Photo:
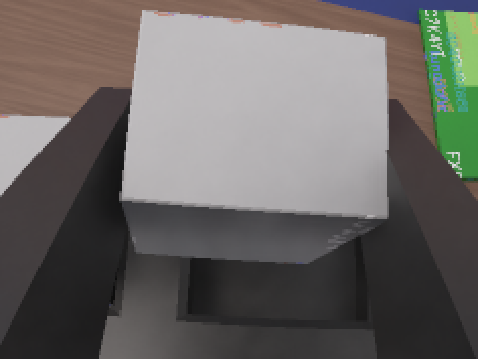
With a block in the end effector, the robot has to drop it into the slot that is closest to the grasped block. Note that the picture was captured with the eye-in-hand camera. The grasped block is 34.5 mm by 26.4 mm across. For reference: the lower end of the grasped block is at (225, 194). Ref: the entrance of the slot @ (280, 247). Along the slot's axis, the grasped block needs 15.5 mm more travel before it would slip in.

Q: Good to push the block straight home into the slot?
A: No. Swing the block's top 7° to the left and 7° further from the camera, pivoting on its leading end. Shift the block 12.8 mm to the right and 5.6 mm nearer to the camera. Then guide it straight in.

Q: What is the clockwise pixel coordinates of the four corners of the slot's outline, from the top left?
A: (196, 176), (367, 185), (369, 320), (186, 312)

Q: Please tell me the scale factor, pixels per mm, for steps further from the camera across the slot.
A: 4.3

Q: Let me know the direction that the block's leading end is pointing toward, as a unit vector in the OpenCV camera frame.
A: [-0.16, 0.29, 0.94]

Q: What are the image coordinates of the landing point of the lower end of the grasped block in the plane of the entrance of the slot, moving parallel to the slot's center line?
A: (226, 218)
